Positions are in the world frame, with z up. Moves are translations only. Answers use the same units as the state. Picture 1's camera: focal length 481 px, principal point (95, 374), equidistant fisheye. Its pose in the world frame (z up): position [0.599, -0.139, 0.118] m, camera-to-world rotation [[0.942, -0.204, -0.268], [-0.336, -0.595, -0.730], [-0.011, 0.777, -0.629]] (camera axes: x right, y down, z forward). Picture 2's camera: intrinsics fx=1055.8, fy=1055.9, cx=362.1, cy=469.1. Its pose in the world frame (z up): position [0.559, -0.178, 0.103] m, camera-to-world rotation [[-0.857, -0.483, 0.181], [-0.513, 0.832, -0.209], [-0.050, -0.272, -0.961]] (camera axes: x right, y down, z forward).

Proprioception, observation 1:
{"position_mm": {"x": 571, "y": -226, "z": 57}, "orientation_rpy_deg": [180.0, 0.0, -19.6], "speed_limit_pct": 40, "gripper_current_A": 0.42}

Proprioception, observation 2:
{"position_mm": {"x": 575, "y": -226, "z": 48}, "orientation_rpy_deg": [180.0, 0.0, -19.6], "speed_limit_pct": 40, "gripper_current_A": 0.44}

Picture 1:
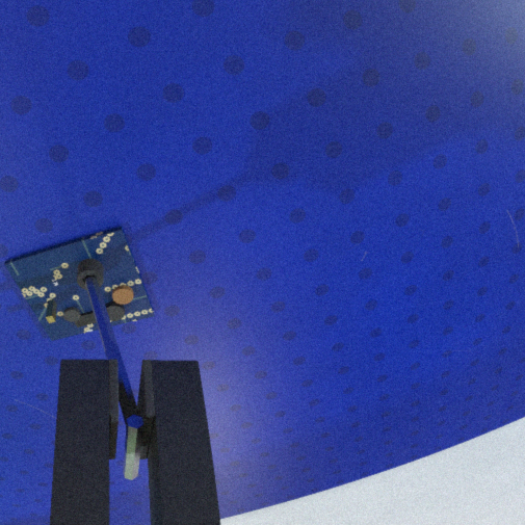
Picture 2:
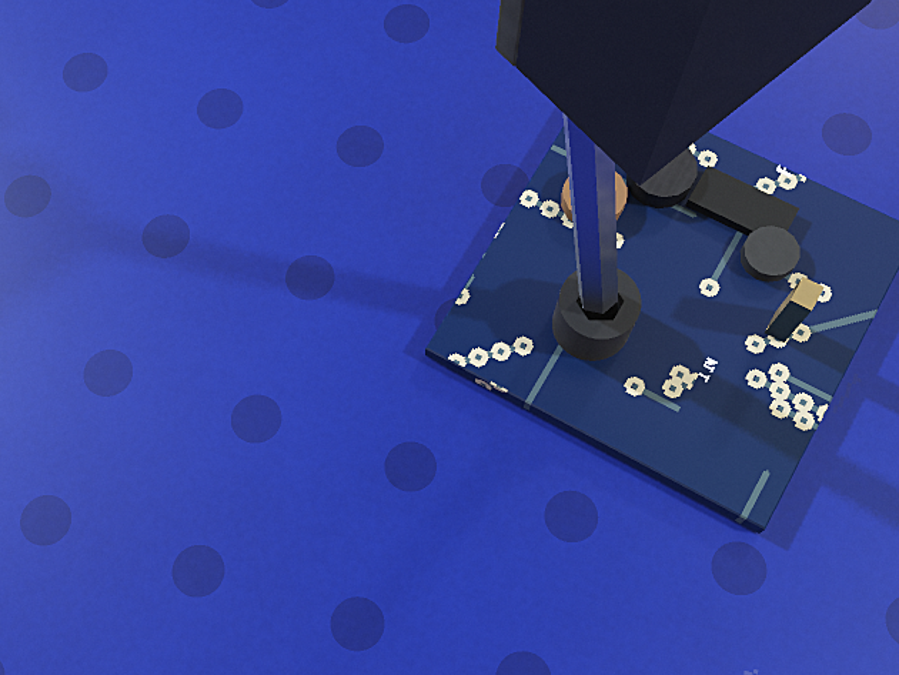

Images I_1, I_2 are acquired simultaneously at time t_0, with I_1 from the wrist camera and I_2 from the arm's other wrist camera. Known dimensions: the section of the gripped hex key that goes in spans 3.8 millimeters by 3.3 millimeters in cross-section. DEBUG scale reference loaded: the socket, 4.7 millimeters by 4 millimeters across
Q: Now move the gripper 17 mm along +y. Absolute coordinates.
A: {"x": 575, "y": -209, "z": 48}
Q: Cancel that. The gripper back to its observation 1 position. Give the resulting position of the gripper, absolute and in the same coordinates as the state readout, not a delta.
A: {"x": 571, "y": -226, "z": 57}
